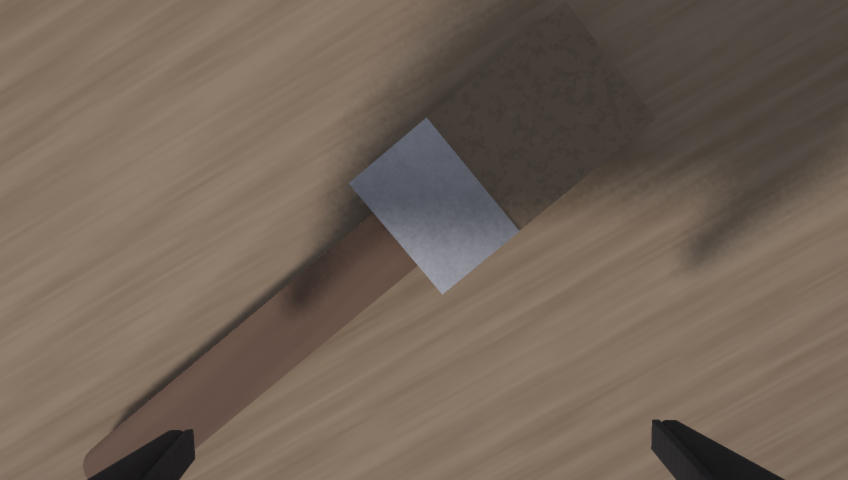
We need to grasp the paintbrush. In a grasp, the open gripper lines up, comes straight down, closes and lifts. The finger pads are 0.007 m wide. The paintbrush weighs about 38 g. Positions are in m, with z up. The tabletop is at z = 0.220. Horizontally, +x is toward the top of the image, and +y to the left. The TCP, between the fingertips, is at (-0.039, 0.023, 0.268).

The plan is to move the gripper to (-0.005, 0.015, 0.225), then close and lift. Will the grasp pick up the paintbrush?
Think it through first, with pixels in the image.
Open fingertips: (273, 252) and (625, 245)
Their height above the table: 0.005 m
Way in: clear.
The fingers overlap it by 0.008 m from their tips.
Width at the pads: 0.046 m
Once gripped, the pads press on it about 25° from head-on.
Weight: about 38 g
Center of mass: (387, 244), 0.006 m horizontally from the middle of where it's gripped
The pads can hold that.
Answer: Yes.

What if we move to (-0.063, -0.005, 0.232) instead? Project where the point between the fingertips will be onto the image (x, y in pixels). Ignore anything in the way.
(524, 464)

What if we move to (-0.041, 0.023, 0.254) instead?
(423, 418)
